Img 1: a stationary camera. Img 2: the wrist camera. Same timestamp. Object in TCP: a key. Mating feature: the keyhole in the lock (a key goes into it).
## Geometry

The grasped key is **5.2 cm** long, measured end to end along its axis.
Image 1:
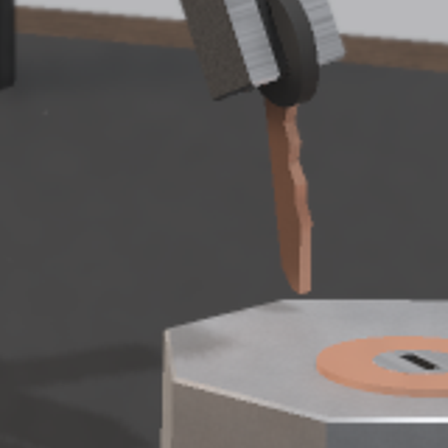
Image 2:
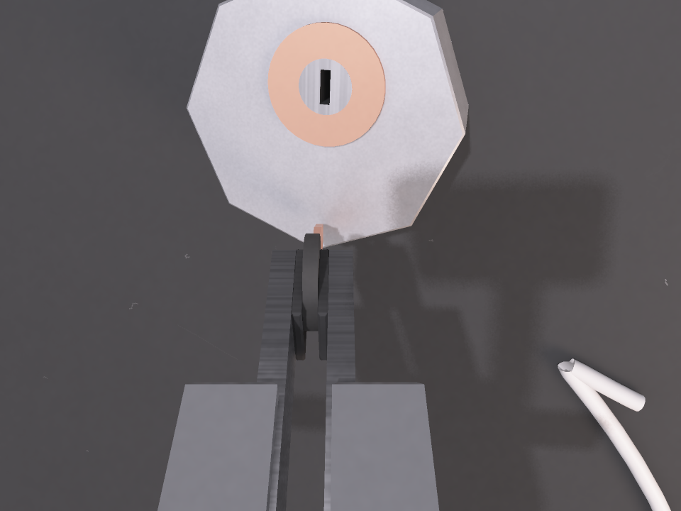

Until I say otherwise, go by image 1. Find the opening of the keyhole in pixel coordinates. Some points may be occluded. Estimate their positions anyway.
(419, 362)

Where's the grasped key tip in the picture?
(301, 290)

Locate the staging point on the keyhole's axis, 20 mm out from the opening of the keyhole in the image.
(424, 228)

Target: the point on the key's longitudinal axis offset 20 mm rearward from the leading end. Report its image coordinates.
(289, 174)

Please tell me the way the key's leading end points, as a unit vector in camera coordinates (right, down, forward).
[0.10, 0.93, 0.35]

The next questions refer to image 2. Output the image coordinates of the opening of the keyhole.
(325, 87)

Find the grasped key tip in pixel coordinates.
(319, 228)

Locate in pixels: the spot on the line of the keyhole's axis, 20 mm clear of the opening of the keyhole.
(303, 103)

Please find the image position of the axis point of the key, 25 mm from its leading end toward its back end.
(315, 256)

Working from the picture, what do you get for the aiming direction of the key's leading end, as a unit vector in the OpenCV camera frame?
[0.00, -0.31, 0.95]

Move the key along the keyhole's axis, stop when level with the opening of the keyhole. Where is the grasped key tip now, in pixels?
(321, 224)

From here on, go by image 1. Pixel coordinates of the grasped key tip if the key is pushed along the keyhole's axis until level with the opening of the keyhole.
(300, 304)

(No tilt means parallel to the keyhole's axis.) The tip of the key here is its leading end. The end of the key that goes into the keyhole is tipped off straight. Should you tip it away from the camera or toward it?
toward

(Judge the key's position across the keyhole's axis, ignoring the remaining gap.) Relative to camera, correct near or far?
Near

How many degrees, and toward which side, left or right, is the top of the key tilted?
6 degrees, left

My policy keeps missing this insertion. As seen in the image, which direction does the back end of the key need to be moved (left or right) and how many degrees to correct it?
Right, 6 degrees

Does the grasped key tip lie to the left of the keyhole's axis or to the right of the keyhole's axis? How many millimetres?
18.3 mm left

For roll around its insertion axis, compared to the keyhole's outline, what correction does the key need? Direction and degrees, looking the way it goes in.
Clockwise 3°

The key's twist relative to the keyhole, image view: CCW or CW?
CCW

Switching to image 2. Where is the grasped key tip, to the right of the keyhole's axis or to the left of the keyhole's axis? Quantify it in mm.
1.5 mm left

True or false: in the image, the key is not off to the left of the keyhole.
False
